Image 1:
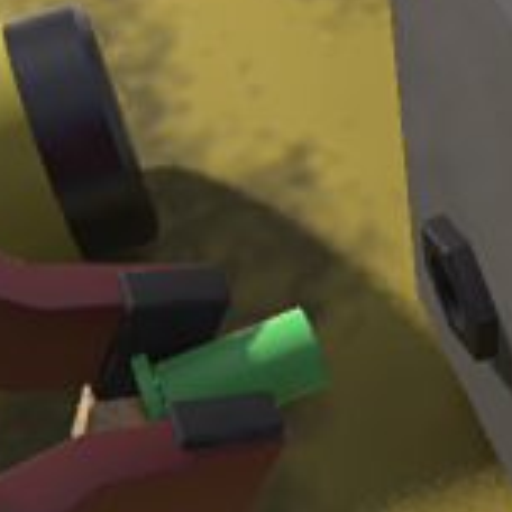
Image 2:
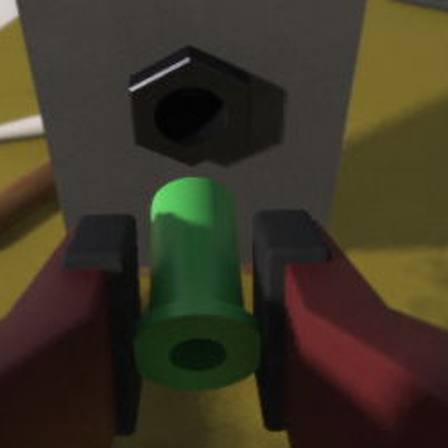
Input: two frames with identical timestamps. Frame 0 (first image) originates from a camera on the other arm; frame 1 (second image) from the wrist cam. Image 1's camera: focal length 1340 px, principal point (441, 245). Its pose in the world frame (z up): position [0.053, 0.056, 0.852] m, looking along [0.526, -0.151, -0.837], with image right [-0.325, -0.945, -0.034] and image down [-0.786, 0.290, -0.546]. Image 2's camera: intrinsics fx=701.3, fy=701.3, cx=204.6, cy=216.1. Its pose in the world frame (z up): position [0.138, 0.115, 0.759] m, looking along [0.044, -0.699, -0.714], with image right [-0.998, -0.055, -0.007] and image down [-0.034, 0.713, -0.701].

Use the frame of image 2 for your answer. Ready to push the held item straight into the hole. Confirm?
Yes. It's lined up and straight, so slide it straight in.
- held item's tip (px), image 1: (314, 346)
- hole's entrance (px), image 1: (447, 293)
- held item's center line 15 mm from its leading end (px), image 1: (209, 388)
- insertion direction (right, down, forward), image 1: [0.91, -0.36, 0.20]
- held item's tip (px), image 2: (193, 208)
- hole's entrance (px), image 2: (191, 117)
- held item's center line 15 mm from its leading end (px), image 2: (196, 297)
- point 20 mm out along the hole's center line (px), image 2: (193, 209)
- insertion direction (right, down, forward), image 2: [-0.03, -0.71, 0.70]
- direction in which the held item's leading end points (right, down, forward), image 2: [-0.03, -0.71, 0.70]
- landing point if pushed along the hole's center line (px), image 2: (190, 116)
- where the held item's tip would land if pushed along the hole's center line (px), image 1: (447, 292)
